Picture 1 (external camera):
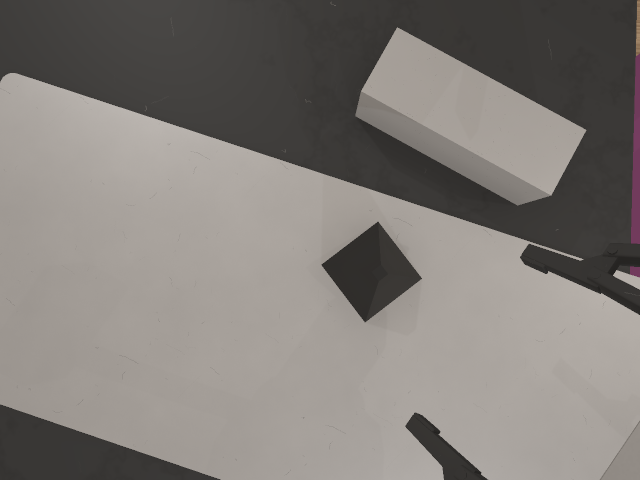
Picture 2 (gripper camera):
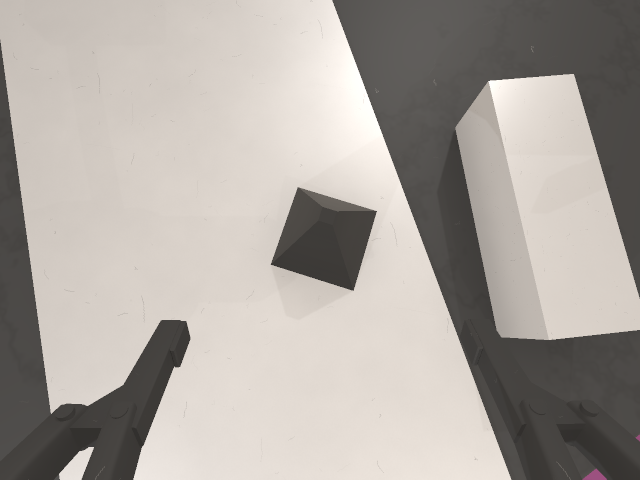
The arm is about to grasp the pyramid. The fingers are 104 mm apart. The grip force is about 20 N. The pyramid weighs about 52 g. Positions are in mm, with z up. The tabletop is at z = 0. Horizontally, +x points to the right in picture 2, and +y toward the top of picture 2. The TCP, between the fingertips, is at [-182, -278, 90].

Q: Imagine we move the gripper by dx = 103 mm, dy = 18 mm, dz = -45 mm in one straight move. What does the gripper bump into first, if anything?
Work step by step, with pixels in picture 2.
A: Path of the gripper's tip: [326, 328] to [523, 293]
Height above the table: 90 mm to 45 mm
After 90 mm, a finger hits the steel block at [597, 305].
Answer: The steel block

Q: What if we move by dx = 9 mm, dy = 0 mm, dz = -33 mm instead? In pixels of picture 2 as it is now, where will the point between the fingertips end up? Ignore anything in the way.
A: [342, 328]

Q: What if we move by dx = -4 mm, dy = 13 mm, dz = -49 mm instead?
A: [314, 302]

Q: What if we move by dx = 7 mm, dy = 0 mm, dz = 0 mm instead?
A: [345, 328]
